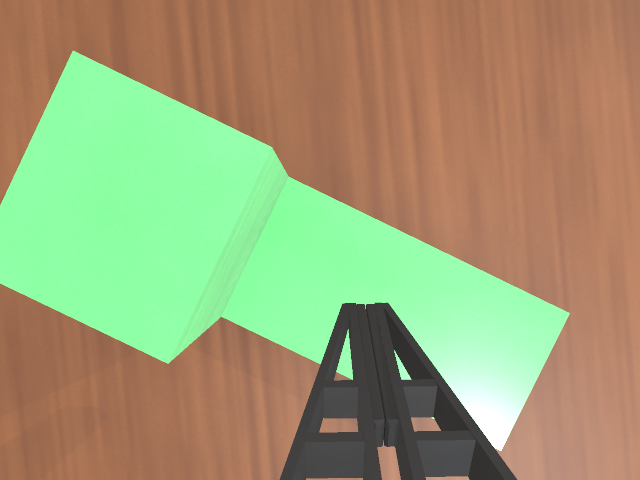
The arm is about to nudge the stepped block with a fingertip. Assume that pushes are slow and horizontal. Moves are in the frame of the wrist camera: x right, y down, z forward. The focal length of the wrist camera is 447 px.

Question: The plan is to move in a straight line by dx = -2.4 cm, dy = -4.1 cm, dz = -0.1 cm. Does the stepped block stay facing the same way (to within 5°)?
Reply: No

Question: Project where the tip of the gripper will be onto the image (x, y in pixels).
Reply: (257, 129)
